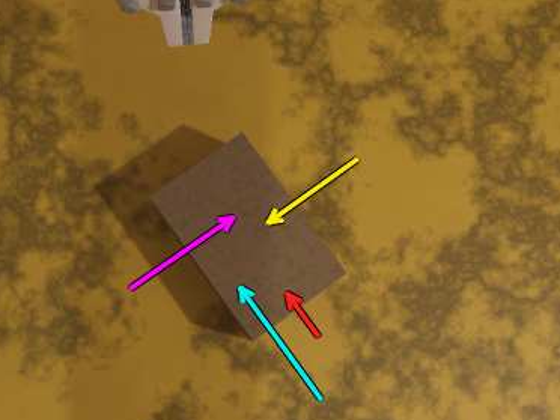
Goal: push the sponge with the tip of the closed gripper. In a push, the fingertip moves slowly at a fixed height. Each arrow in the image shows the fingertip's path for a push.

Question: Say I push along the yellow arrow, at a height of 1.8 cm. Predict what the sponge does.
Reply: It slides along with almost no turn.
